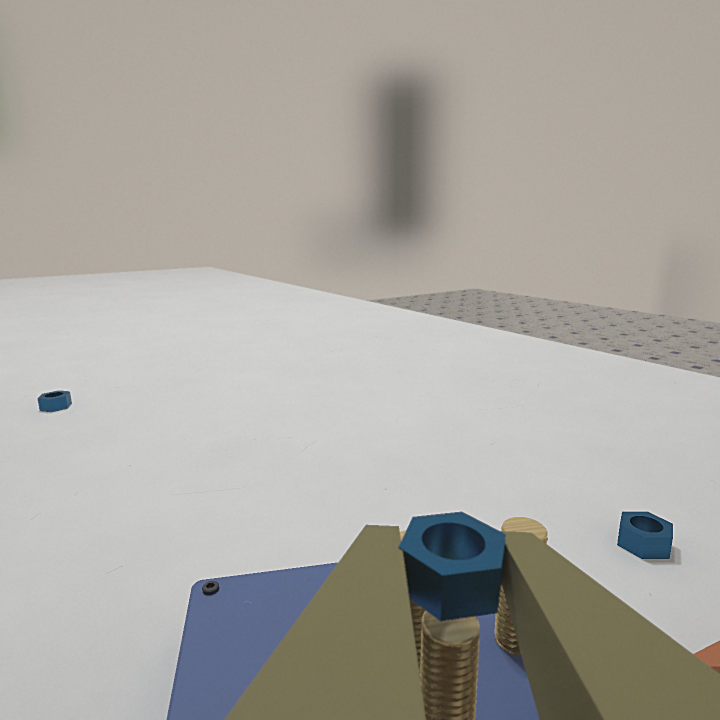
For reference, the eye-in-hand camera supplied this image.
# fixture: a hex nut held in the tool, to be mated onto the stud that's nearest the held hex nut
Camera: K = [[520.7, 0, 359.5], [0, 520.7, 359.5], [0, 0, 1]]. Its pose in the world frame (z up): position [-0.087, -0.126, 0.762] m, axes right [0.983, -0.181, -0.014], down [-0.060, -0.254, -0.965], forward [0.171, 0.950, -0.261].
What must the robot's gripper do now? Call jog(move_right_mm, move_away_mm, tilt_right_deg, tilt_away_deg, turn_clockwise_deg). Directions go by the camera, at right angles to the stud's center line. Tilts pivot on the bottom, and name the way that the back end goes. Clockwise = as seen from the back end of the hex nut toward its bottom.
jog(0.2, -1.1, -1, 0, 0)

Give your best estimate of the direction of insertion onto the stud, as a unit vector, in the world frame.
[0.00, 0.00, -1.00]

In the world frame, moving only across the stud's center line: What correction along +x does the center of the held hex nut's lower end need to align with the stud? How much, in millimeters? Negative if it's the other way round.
-0.3
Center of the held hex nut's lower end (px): (451, 584)
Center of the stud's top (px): (450, 620)
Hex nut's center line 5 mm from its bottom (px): (452, 558)
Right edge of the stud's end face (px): (479, 624)
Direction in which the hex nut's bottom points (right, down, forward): [0.00, 0.97, 0.26]
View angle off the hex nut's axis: 52°
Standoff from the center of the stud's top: 6.4 mm
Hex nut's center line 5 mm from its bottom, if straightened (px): (452, 558)
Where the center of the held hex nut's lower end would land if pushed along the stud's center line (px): (449, 616)
